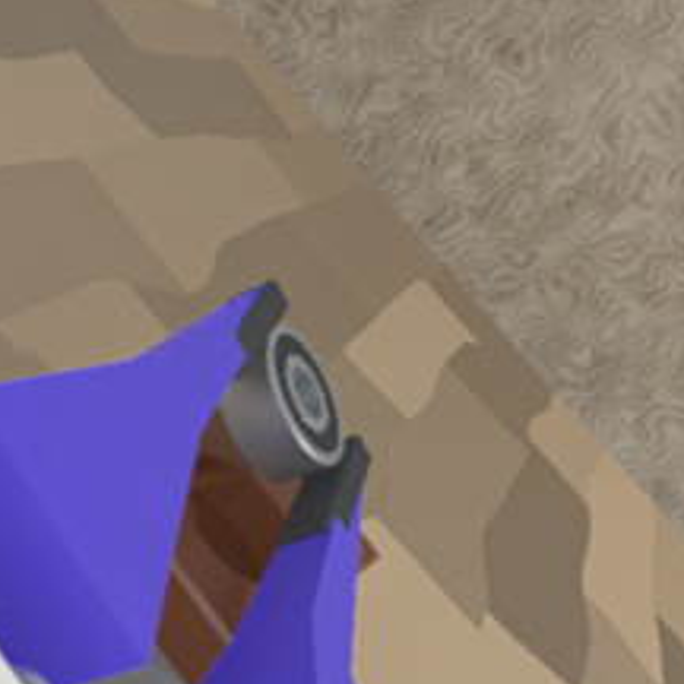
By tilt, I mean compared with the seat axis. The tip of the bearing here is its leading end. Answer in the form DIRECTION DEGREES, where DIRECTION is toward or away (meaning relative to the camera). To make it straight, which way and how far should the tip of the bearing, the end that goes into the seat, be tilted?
away 3
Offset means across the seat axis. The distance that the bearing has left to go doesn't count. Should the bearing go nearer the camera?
Yes
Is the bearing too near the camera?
No
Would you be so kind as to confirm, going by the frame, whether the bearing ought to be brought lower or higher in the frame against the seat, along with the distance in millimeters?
Lower, 11.1 mm
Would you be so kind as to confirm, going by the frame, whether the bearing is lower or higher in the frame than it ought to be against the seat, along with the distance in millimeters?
Higher, 11.1 mm
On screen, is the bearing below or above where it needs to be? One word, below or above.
above
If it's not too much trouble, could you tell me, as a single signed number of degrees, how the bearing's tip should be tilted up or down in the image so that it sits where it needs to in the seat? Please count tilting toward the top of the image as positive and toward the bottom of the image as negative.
-17°
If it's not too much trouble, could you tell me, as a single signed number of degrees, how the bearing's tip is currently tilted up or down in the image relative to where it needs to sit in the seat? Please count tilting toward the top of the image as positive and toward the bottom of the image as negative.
+17°
